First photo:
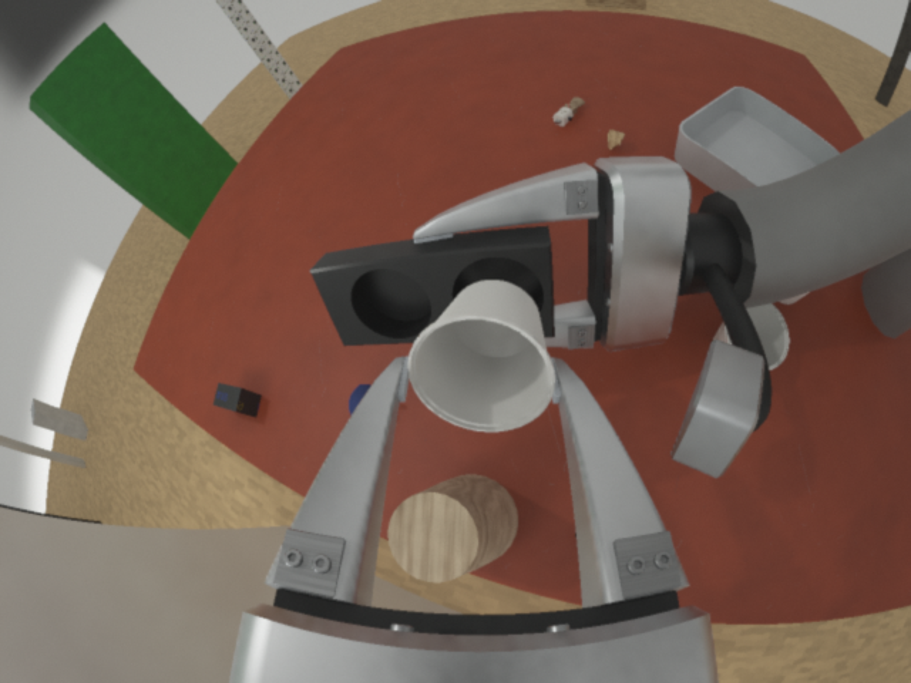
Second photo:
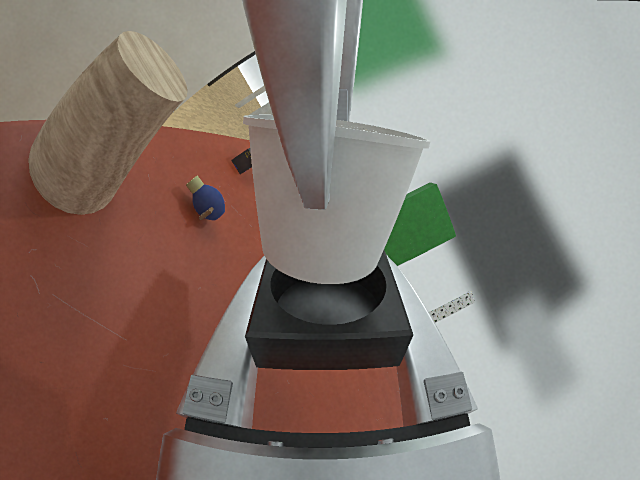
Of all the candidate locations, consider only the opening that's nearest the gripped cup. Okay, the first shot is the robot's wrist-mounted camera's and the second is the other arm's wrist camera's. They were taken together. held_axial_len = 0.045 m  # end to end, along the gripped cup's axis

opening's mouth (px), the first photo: (497, 298)
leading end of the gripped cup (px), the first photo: (494, 321)
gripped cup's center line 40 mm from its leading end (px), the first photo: (481, 373)
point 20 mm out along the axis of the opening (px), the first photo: (494, 321)
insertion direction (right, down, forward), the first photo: [0.16, -0.64, 0.75]
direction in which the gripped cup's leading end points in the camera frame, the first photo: [0.22, -0.56, 0.80]
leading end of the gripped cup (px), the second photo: (321, 246)
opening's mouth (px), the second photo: (328, 279)
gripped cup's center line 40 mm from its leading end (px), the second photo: (335, 137)
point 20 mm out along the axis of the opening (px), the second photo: (329, 237)
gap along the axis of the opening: 15.4 mm
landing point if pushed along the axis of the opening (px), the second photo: (321, 278)
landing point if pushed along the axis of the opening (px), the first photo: (497, 303)

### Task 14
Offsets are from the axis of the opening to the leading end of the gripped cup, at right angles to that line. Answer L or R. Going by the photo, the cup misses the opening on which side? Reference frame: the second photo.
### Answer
L

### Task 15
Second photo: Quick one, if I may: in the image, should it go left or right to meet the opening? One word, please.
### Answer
right

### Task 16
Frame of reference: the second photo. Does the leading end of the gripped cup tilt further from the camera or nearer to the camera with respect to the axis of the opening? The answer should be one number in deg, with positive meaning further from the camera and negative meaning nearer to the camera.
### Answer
-3

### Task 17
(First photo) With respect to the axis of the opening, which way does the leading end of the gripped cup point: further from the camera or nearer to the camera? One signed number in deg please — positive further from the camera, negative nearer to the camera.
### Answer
6

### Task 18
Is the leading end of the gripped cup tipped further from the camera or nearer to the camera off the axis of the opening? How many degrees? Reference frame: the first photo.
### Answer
further, 6 degrees
